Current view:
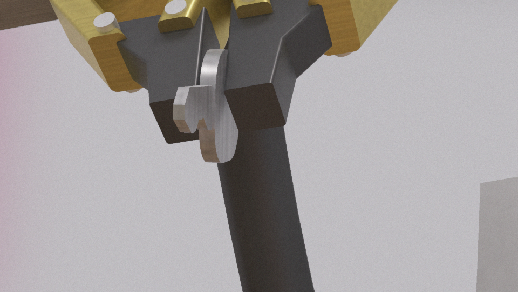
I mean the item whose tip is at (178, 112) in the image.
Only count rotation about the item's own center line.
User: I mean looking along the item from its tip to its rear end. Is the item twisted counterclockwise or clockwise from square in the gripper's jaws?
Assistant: clockwise
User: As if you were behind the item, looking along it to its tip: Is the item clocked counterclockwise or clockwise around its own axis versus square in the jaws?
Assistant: counterclockwise
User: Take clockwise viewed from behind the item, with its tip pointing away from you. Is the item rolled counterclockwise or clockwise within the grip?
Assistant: counterclockwise
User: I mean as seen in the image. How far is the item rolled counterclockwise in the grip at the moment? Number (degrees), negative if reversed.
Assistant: -11
